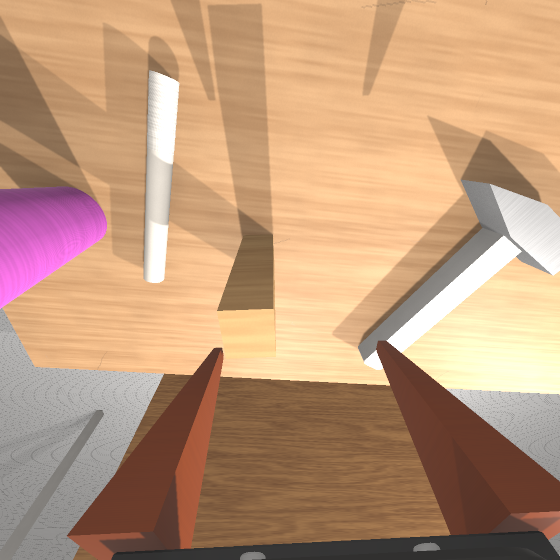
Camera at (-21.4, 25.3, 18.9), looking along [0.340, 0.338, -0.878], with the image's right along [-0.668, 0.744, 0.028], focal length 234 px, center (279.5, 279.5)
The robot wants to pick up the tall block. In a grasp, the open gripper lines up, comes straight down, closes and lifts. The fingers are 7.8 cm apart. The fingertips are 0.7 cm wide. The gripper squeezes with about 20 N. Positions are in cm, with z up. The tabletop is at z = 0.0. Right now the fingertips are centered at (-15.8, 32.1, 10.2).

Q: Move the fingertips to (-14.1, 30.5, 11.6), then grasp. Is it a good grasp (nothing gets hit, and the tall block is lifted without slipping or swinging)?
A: No.
